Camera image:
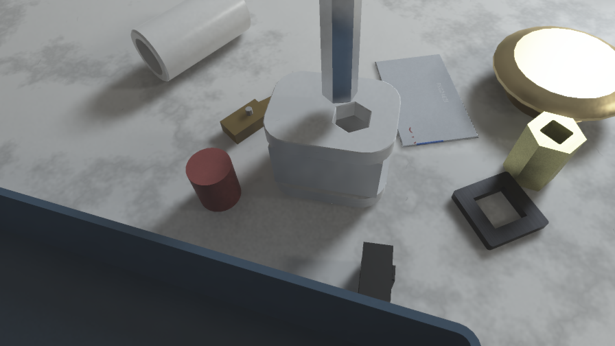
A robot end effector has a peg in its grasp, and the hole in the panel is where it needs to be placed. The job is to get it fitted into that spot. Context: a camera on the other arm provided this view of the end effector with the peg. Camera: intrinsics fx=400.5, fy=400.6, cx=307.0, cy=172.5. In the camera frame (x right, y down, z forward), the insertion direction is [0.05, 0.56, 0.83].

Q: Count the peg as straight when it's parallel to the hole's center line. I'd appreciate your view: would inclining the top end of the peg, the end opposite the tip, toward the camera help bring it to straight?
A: Yes
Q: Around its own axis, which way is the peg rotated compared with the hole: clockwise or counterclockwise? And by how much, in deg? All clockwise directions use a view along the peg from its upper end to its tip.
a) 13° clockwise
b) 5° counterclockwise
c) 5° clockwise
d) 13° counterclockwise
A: a
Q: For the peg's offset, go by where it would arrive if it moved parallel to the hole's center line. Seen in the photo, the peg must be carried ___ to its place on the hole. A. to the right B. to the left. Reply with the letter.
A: A
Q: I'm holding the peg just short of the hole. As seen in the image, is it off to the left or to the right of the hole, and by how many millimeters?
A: To the left, 5 mm
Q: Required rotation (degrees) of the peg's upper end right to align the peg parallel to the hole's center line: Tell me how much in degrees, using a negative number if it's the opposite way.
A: +1
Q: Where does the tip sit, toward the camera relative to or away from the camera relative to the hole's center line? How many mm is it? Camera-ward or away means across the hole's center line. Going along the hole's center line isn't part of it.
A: away, 5 mm
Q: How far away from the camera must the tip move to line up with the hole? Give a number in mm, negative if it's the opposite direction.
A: -5
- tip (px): [339, 94]
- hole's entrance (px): [351, 116]
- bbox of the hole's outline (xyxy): [333, 102, 370, 131]
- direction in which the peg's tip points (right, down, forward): [0.05, 0.68, 0.74]
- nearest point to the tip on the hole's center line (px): [352, 104]
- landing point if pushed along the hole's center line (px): [339, 107]
